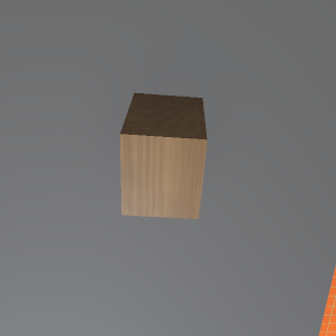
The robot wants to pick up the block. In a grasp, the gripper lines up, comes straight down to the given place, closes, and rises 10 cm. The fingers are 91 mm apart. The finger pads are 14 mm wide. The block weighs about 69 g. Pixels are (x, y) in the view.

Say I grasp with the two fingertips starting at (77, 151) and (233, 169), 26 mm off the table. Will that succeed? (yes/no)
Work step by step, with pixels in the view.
Way in: clear.
The fingers overlap it by 32 mm from their tips.
Width at the pads: 40 mm
Once gripped, the pads press on it head-on.
Weight: about 69 g
Center of mass: (164, 152), 7 mm horizontally from the middle of where it's gripped
The pads can hold that.
Answer: yes
